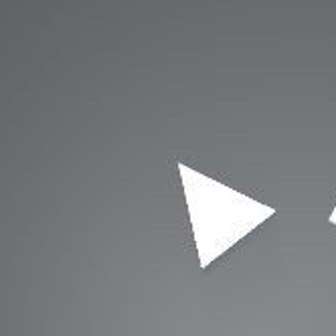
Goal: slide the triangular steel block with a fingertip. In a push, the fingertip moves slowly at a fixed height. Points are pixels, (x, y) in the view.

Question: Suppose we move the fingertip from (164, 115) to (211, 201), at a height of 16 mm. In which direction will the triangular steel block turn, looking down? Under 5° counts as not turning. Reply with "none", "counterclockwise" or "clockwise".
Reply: counterclockwise
